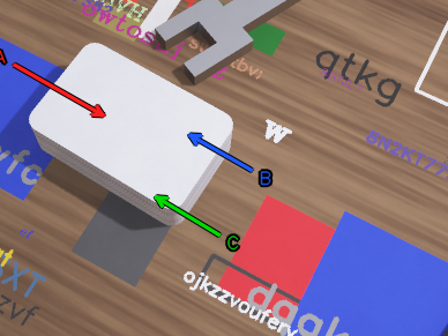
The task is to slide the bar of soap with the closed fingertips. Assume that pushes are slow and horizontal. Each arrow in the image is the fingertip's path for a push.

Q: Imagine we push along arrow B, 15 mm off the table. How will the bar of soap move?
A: It slides, and turns counterclockwise by about 10° (seen from above).

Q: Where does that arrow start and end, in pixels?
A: From [251, 170] to [190, 135]
